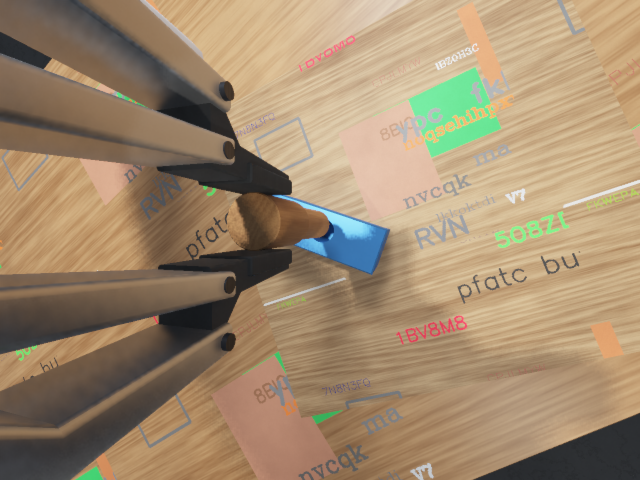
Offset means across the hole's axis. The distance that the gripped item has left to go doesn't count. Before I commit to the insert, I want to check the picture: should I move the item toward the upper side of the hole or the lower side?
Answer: Move it toward the lower side in the picture.
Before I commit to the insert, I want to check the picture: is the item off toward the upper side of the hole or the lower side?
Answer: It's off toward the upper side in the picture.
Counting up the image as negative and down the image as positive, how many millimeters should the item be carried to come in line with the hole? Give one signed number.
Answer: +4.3 mm
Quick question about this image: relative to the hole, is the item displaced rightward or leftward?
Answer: It's displaced rightward.
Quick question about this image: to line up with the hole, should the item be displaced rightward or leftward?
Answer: It should be displaced leftward.
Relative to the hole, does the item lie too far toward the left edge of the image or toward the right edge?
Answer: It lies too far toward the right edge.
